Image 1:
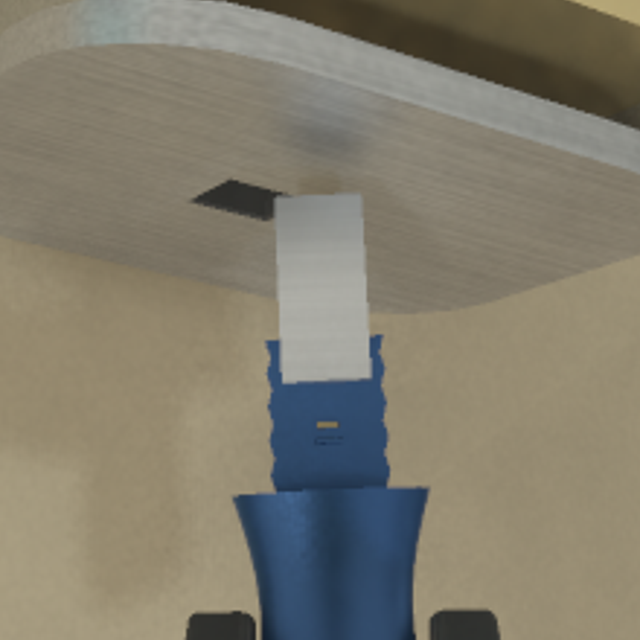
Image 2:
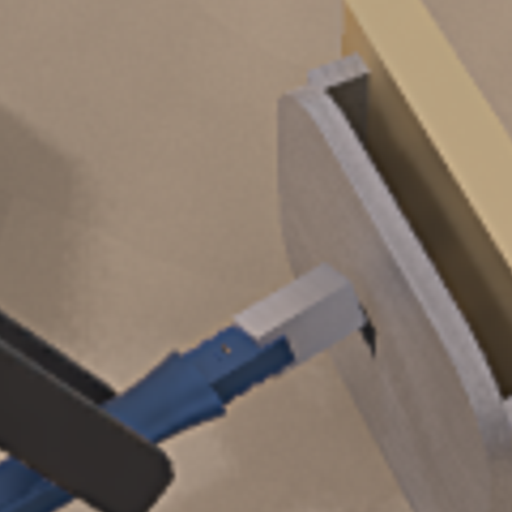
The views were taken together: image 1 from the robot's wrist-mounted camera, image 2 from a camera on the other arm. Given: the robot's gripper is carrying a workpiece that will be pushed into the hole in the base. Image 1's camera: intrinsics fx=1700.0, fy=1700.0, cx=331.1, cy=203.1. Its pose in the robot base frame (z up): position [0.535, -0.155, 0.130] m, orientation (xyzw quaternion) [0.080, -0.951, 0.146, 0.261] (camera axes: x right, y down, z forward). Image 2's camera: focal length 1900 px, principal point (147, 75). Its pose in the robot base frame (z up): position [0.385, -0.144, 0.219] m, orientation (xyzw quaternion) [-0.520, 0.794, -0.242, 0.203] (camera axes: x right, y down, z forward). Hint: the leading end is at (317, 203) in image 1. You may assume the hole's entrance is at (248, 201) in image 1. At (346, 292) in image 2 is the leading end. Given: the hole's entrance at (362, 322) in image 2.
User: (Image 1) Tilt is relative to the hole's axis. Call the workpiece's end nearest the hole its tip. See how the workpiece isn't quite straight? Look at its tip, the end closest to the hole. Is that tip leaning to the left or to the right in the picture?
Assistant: Left
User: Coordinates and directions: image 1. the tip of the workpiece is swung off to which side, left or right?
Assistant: left
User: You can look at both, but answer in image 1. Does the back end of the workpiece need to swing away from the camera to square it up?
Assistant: No
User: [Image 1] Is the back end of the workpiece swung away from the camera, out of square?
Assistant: Yes
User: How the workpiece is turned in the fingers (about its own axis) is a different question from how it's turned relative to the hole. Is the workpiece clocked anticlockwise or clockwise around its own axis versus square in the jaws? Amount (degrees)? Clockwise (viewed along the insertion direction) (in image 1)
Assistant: 1° clockwise
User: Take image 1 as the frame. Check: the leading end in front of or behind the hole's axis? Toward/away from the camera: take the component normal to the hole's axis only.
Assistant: In front
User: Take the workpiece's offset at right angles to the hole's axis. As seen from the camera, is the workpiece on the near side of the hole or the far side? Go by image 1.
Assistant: near
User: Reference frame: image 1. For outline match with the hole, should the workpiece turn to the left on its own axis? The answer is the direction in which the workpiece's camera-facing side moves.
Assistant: No
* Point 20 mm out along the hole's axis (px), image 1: (223, 471)
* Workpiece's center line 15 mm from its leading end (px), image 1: (327, 422)
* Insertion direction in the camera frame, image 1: [0.07, -0.95, 0.32]
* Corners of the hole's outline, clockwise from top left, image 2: (351, 287), (375, 331), (374, 357), (350, 314)
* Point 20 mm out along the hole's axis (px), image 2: (204, 387)
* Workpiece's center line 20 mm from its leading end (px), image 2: (195, 384)
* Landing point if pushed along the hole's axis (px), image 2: (366, 284)
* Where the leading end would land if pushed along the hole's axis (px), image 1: (320, 170)
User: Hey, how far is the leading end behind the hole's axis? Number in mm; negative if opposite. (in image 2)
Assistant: -8.6
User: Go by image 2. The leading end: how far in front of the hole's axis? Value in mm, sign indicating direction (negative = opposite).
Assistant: 8.6
